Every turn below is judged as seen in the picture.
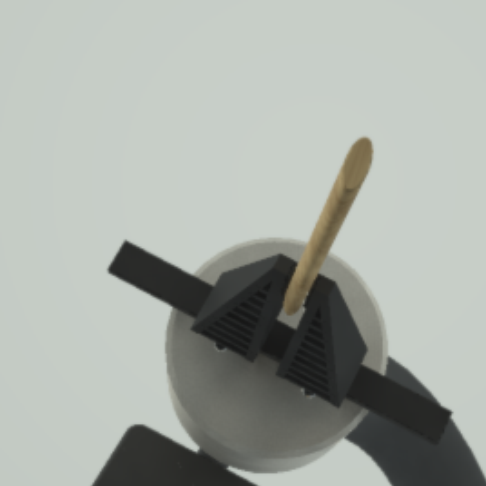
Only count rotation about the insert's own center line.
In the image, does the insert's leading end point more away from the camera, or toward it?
toward
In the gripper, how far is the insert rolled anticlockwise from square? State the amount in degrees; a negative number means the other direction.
7.6
